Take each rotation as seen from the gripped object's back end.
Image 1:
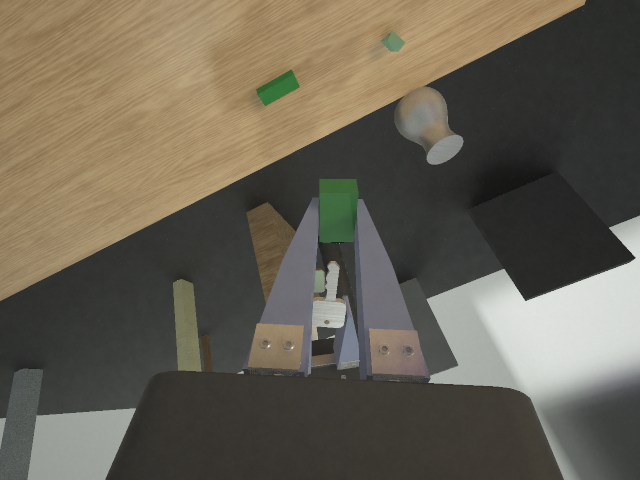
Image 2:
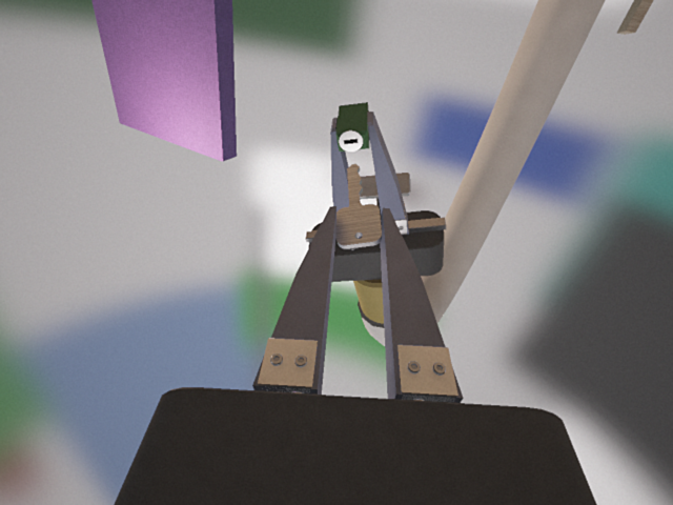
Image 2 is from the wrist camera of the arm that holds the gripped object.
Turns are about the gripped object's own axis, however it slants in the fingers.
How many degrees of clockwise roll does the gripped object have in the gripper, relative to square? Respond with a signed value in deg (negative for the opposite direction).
-12

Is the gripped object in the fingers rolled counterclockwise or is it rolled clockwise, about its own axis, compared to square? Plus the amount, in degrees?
counterclockwise, 12 degrees
